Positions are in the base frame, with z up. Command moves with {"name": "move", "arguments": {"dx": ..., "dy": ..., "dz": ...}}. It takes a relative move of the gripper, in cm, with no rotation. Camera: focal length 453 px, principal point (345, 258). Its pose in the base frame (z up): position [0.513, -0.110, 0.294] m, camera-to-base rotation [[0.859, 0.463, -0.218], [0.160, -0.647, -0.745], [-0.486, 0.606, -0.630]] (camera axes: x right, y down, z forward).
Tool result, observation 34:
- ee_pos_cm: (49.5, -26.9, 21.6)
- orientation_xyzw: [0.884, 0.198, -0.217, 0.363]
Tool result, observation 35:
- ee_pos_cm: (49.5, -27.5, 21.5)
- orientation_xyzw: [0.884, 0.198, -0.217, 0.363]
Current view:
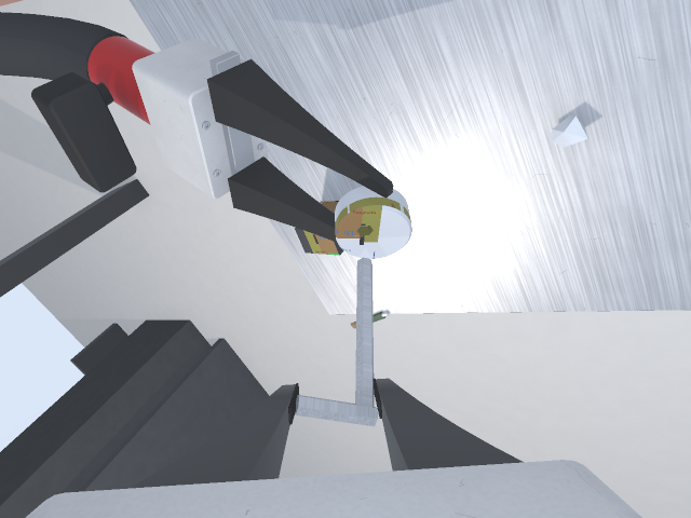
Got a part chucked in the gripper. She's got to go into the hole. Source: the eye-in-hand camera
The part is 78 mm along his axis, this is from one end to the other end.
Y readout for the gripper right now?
-27.5
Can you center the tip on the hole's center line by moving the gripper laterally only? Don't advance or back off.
{"name": "move", "arguments": {"dx": 0.1, "dy": 0.2, "dz": -0.1}}
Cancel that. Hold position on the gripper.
{"name": "move", "arguments": {"dx": 0.0, "dy": 0.0, "dz": 0.0}}
